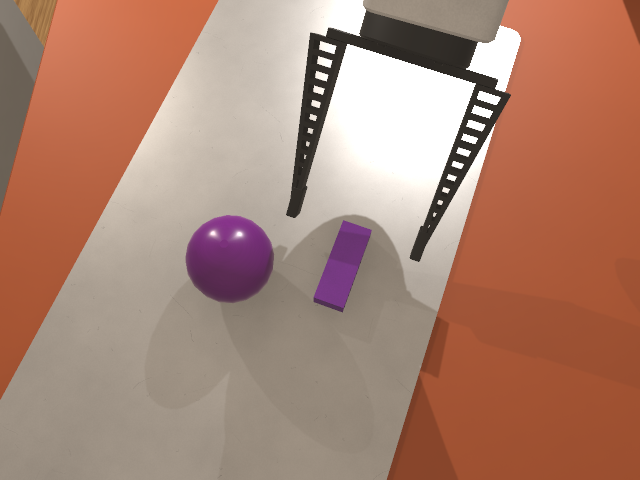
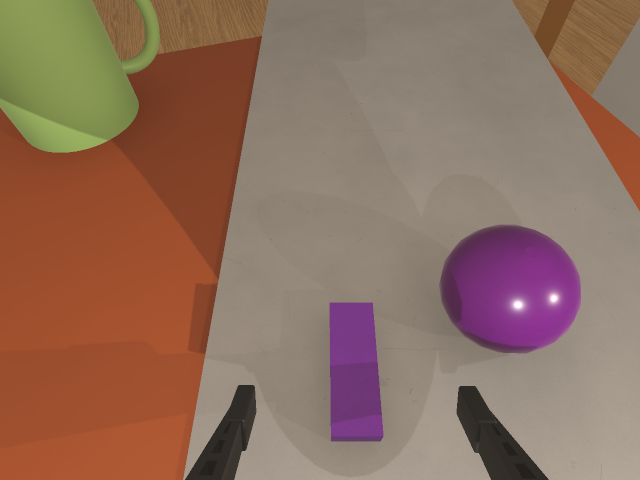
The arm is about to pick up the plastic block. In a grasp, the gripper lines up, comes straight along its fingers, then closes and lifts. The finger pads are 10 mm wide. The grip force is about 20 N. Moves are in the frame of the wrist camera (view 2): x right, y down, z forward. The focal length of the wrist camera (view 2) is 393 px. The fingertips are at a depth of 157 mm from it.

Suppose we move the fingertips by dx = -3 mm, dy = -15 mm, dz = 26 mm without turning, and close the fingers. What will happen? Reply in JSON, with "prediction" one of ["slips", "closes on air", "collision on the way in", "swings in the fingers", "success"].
{"prediction": "success"}

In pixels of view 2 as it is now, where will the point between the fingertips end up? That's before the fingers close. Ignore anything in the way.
(343, 344)

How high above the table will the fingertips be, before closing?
9 mm
